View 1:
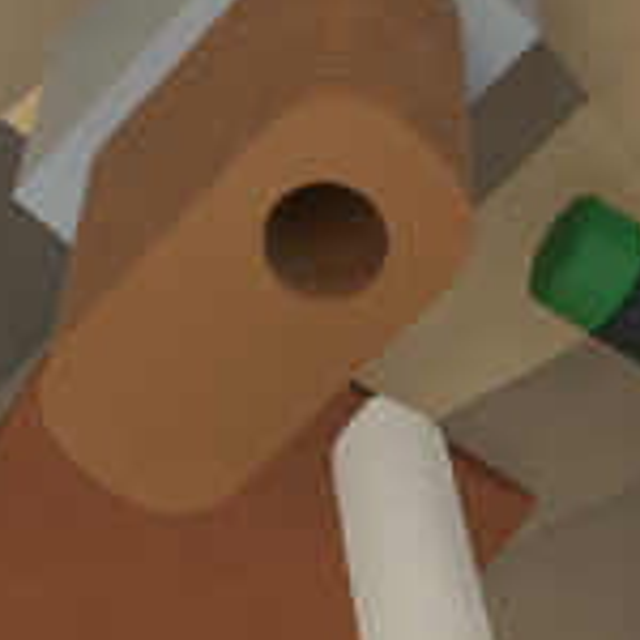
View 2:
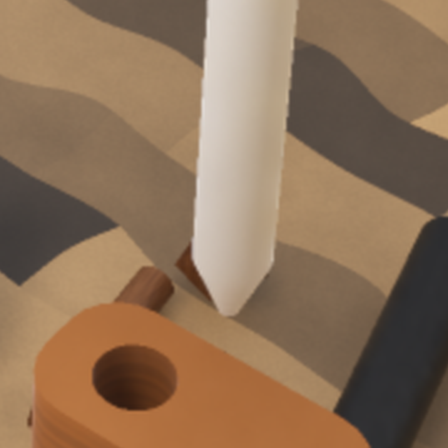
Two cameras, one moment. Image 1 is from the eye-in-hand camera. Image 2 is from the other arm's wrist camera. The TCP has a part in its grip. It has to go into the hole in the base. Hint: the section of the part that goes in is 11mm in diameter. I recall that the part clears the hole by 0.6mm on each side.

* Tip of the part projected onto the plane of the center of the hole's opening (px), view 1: [380, 373]
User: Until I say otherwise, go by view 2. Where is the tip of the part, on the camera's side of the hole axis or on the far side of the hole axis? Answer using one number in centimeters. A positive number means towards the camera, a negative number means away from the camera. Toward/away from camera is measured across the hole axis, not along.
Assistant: -0.84
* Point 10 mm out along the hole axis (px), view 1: [322, 291]
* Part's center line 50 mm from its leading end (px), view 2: [251, 16]
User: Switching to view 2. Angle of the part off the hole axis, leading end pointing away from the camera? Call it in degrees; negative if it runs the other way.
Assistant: -6
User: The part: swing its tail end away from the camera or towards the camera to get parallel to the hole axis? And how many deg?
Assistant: Towards, 6°
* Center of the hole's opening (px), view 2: [134, 377]
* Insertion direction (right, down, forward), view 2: [0.02, 0.71, 0.70]
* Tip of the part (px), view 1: [379, 408]
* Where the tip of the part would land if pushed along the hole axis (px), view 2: [224, 342]
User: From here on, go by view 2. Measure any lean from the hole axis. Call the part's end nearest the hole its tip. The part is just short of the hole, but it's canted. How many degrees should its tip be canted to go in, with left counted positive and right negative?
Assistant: +2°
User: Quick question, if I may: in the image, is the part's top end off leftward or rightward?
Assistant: It is off 2° leftward.
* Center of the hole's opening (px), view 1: [325, 242]
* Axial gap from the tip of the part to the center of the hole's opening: 0.70 cm
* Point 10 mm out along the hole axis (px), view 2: [138, 330]
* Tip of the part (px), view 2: [228, 309]
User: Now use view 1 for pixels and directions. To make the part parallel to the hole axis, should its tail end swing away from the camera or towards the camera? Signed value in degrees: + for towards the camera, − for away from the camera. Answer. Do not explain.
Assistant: -1
